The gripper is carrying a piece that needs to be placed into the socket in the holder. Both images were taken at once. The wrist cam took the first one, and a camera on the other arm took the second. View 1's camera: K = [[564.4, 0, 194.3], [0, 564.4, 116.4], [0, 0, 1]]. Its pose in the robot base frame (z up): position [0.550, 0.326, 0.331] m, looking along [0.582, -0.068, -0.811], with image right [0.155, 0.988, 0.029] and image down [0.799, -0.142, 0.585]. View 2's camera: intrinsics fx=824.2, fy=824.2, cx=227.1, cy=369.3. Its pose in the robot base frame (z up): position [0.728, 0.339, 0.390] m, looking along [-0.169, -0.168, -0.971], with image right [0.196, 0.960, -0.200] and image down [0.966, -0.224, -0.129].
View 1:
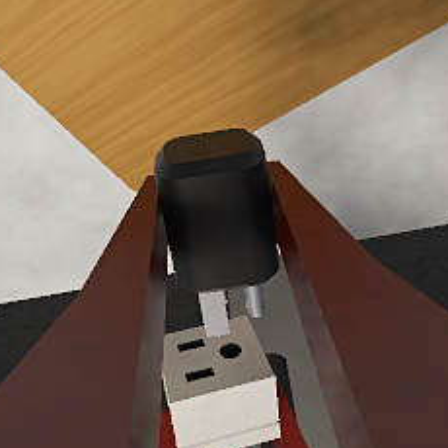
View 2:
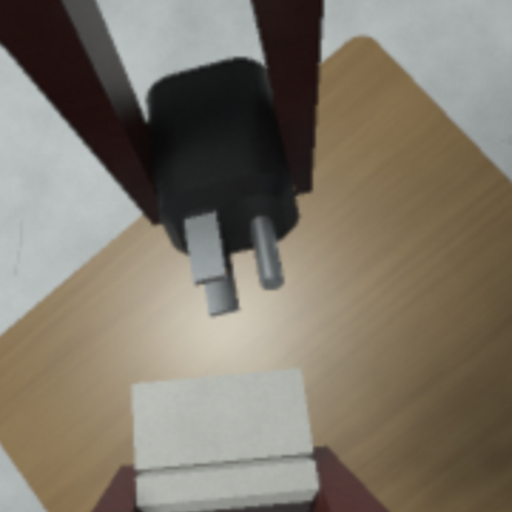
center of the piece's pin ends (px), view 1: (235, 316)
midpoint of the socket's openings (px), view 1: (211, 355)
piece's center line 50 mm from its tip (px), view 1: (208, 150)
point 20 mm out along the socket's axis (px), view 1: (204, 299)
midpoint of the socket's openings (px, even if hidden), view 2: (219, 407)
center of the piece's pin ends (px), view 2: (243, 292)
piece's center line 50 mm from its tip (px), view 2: (211, 101)
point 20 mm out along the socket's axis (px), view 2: (211, 318)
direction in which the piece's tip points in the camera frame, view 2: [0.13, 0.89, -0.45]
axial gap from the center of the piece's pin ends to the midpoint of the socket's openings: 1.95 cm
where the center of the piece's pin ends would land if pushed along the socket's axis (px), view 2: (253, 383)
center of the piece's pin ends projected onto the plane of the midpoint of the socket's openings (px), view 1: (241, 372)

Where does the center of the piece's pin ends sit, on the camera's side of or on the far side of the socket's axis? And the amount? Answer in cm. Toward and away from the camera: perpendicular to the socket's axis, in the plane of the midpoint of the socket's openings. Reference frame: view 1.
camera's side, 0.83 cm

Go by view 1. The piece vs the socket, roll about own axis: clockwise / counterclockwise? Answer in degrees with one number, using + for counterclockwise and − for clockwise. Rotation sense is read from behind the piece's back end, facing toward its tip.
-11

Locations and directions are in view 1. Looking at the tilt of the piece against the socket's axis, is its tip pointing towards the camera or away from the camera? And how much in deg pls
0°

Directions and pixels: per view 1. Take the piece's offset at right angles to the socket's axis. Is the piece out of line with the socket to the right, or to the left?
right

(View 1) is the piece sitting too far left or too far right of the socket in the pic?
too far right
